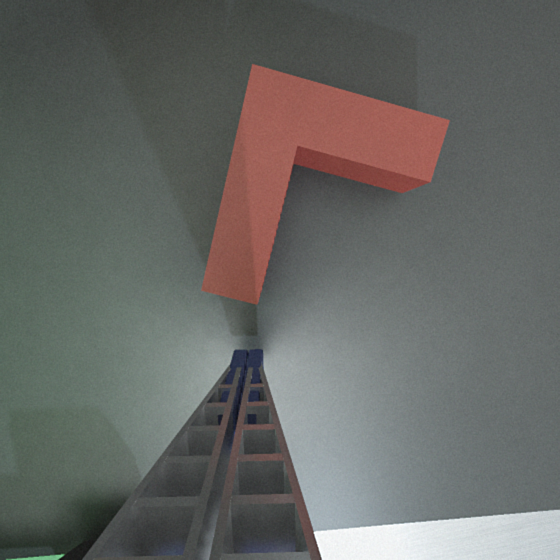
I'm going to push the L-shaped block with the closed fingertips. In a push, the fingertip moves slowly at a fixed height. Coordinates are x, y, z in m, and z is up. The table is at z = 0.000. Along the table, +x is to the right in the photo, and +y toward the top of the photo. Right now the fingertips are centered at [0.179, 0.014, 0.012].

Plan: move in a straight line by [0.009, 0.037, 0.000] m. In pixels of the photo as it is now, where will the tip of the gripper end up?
[270, 277]

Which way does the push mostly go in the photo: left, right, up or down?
up

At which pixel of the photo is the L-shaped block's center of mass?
[297, 176]

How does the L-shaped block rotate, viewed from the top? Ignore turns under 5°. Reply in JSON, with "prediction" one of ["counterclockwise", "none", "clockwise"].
{"prediction": "none"}

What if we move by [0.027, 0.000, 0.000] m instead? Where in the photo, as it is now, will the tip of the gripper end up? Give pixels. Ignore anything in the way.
[311, 363]

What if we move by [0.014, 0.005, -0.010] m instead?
[281, 344]
